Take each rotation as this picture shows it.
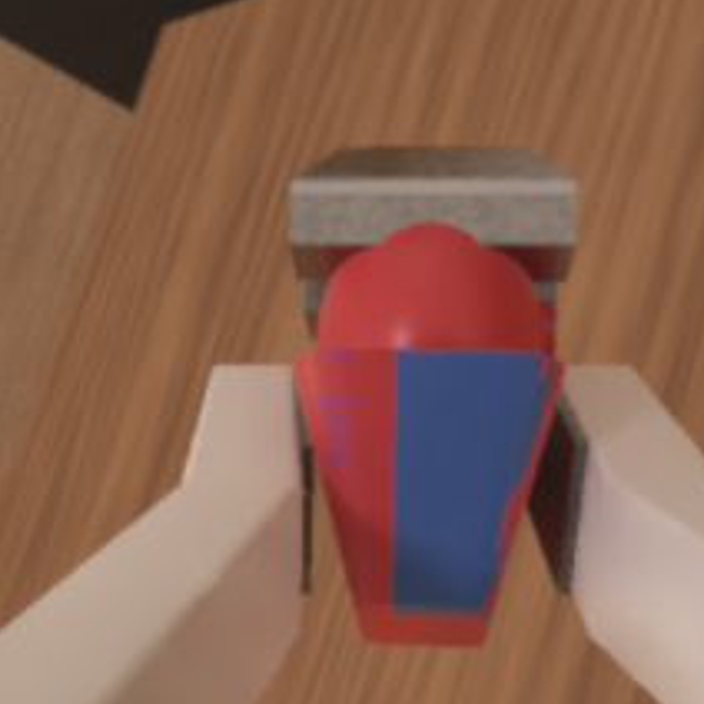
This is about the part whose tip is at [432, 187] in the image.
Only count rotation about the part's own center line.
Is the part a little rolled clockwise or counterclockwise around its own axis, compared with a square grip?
Counterclockwise
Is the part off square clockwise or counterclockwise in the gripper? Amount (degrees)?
Counterclockwise, 7°
